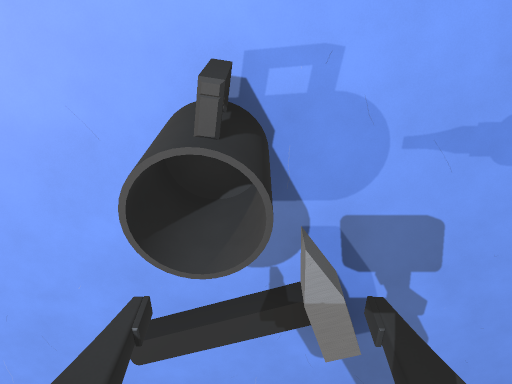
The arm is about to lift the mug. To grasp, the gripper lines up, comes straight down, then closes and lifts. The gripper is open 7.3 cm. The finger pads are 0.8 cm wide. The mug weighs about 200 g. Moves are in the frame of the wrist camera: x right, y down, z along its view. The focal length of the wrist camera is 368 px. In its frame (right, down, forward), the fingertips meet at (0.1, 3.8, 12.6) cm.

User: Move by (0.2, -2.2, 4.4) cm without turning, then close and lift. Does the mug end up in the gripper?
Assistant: No

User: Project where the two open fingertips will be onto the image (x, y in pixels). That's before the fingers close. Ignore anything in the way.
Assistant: (182, 228) and (341, 228)
